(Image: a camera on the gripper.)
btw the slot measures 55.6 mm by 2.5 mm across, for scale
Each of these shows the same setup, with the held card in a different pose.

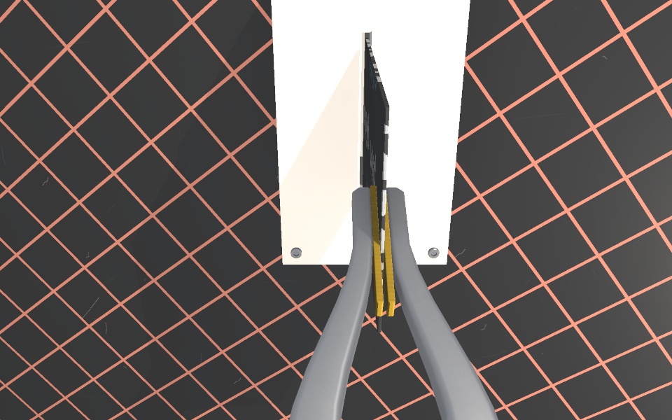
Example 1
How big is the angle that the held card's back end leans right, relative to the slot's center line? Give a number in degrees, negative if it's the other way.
0
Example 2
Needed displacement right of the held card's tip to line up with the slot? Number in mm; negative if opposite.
-0.1
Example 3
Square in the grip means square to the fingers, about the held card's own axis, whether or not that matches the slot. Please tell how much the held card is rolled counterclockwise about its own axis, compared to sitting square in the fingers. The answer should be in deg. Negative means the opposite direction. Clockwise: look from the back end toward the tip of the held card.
0
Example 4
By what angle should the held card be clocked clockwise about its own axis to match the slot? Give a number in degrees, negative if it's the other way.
0
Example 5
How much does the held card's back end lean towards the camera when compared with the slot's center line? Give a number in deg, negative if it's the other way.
0
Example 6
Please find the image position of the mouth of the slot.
[364, 114]
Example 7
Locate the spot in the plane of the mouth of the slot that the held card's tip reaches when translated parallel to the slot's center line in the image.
[364, 115]
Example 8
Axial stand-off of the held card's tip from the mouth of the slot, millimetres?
3.1 mm

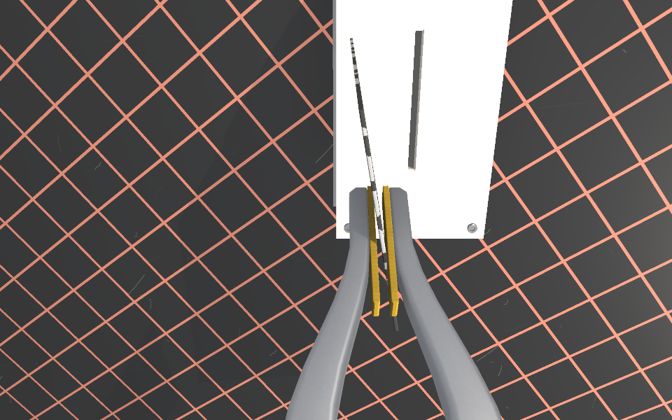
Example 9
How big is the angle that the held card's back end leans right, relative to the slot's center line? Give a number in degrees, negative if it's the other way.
0
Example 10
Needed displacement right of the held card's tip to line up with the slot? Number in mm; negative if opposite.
19.1
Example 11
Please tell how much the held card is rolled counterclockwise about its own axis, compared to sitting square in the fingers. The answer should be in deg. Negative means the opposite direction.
10
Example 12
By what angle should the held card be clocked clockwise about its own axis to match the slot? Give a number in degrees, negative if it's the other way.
10
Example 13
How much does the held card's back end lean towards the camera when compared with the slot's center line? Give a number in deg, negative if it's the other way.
1
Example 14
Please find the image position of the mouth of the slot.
[414, 104]
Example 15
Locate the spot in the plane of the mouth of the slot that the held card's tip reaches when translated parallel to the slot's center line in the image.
[360, 94]
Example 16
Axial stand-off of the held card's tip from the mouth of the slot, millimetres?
30.1 mm

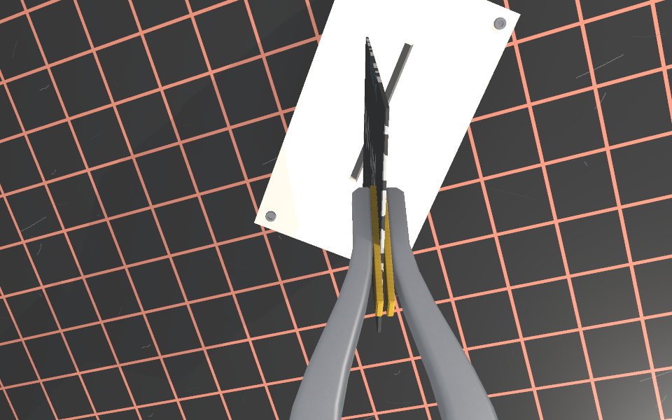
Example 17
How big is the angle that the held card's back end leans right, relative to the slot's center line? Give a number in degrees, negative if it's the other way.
3
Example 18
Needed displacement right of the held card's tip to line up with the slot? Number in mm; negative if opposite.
5.3
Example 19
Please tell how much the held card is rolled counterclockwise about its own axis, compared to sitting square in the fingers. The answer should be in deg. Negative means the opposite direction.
0
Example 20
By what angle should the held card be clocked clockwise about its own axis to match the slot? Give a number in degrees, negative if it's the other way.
21
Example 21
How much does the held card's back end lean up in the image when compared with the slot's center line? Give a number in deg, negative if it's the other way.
-7
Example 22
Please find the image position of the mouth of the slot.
[379, 114]
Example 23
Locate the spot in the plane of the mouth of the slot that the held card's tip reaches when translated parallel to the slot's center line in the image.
[365, 106]
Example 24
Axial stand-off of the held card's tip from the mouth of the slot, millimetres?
Hard to tell when looking along the axis: roughly 8 to 33 mm. A look from the side would help.

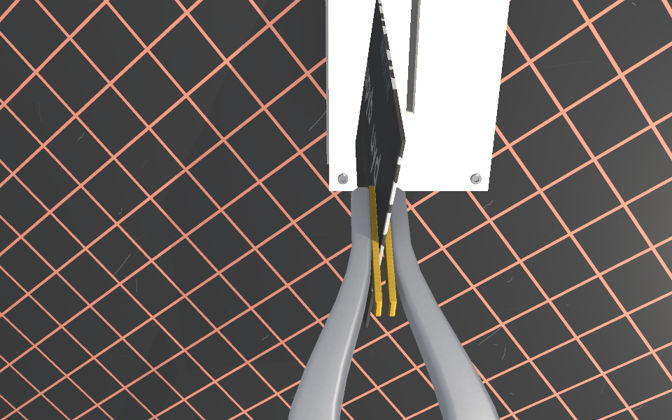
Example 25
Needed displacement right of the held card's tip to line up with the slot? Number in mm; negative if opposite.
18.0
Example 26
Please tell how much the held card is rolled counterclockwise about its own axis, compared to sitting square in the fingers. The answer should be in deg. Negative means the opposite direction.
-6
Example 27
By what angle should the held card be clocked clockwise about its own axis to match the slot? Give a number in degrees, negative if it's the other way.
-6
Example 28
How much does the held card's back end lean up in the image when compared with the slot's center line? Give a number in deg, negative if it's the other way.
-13
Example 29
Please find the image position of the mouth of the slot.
[413, 38]
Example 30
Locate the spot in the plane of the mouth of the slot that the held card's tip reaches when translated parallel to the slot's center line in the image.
[363, 60]
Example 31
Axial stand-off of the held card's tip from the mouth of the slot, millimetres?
Hard to tell when looking along the axis: roughly 10 to 34 mm. A look from the side would help.

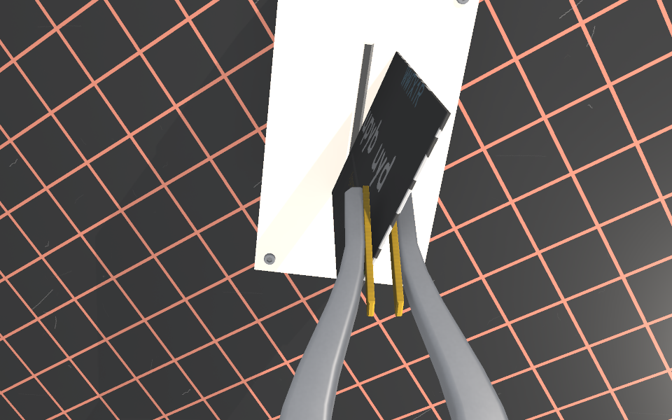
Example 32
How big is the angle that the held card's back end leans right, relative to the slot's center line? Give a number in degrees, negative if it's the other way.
1
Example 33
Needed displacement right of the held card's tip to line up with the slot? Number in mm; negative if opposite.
-2.6
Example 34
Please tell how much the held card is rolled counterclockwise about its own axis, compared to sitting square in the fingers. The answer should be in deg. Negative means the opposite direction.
-23
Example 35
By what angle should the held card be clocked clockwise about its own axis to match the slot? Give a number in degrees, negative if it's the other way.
-16
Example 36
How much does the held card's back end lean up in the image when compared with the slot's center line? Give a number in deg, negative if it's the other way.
-1
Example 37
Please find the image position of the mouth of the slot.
[356, 126]
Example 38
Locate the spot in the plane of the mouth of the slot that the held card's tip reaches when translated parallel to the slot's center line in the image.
[363, 124]
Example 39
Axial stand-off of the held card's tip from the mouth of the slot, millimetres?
Hard to tell when looking along the axis: roughly 0 to 9 mm. A look from the side would help.

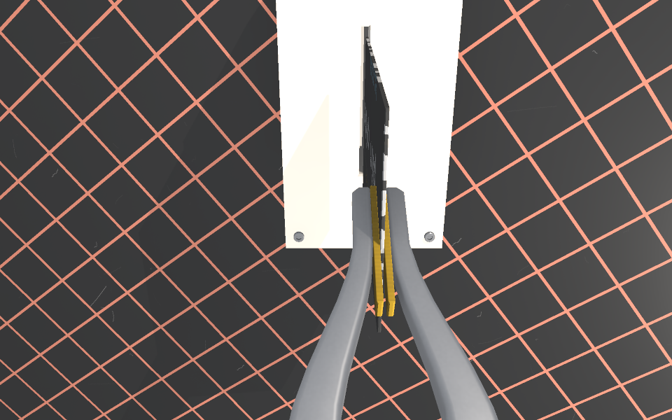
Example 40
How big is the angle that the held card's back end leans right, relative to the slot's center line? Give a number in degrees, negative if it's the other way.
0
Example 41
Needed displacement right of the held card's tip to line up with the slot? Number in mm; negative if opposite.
0.0
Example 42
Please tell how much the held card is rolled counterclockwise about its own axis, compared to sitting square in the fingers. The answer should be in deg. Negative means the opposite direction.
0
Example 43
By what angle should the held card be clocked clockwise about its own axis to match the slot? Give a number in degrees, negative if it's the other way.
0
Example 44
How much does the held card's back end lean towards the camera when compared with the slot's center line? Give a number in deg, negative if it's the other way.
0
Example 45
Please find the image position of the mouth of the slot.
[363, 104]
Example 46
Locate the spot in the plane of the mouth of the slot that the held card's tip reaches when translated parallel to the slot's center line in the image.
[363, 104]
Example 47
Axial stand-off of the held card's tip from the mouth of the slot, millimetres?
16.2 mm
